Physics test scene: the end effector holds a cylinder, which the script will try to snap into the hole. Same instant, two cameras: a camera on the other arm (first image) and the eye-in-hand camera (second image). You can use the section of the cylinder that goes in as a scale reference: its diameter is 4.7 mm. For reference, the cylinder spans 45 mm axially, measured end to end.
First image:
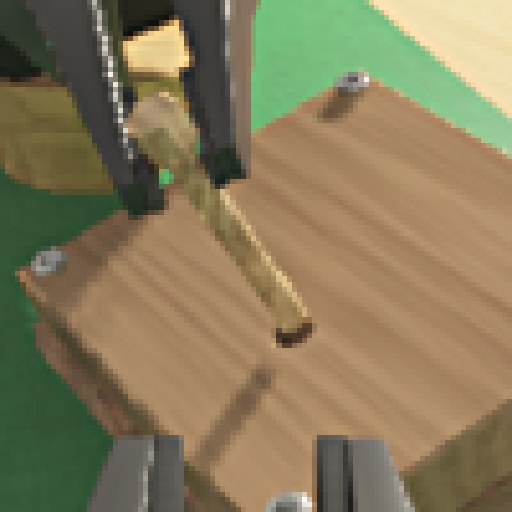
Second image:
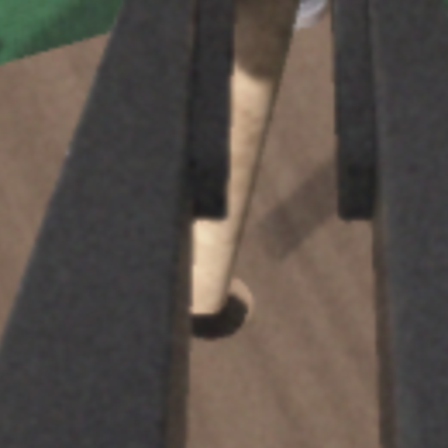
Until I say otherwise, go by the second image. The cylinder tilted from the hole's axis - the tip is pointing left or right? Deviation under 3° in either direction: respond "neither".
Left
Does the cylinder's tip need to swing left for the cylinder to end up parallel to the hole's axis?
No
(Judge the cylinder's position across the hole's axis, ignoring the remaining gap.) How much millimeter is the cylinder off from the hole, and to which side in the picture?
0.8 mm to the left
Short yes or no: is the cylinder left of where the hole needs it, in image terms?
Yes
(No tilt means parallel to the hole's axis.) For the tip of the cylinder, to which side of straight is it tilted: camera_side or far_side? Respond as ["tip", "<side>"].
["tip", "camera_side"]
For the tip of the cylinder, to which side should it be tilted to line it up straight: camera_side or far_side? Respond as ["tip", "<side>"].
["tip", "far_side"]
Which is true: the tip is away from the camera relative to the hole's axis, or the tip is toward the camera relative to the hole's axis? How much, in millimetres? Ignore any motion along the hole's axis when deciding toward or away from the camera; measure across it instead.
0.0 mm
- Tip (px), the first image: (293, 319)
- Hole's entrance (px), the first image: (292, 331)
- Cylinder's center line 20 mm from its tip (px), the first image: (235, 236)
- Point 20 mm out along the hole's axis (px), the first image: (259, 232)
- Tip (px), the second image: (201, 293)
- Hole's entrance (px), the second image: (211, 306)
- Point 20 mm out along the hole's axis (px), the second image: (192, 160)
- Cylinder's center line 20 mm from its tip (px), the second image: (237, 132)
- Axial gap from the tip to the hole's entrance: 2.2 mm
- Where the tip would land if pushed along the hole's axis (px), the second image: (202, 307)
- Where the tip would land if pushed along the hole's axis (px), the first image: (296, 329)
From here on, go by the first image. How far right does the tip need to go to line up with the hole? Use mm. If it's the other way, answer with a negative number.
-0.8
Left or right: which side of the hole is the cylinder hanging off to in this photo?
right
